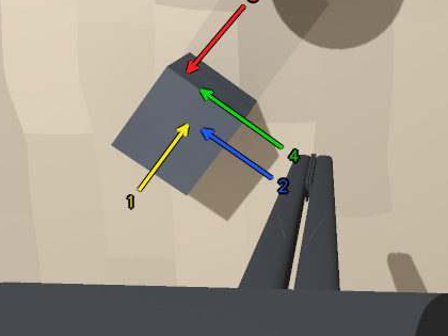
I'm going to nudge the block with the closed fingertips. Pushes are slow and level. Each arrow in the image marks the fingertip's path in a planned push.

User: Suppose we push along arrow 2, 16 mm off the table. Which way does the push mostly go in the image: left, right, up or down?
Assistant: left

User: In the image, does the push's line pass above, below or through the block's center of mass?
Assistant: Through it

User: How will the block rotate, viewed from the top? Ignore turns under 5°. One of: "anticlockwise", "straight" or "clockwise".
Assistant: straight
